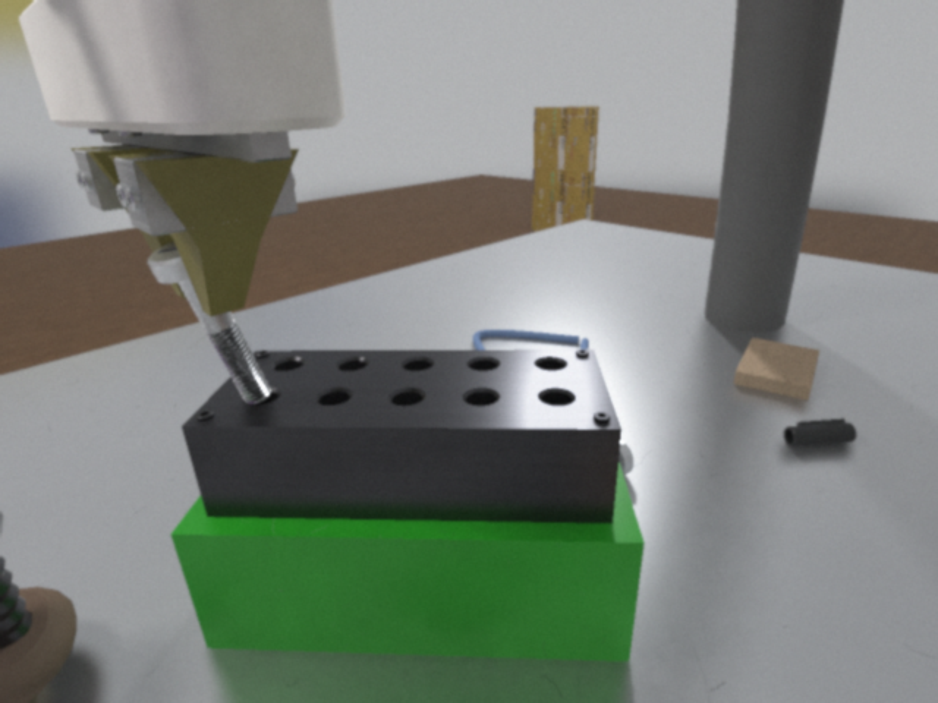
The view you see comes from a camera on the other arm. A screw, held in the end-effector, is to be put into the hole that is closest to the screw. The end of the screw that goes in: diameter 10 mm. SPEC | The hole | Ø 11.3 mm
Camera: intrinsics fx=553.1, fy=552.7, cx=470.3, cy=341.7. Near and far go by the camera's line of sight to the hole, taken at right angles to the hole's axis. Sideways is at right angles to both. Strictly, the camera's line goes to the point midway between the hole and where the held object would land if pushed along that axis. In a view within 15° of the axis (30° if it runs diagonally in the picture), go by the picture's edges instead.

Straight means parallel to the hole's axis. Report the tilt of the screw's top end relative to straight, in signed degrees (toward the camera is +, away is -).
+6°

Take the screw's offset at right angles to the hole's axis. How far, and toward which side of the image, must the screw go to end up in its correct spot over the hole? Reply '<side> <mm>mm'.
right 1.2mm

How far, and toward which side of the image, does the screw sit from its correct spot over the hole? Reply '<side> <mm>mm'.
left 1.2mm

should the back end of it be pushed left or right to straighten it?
right
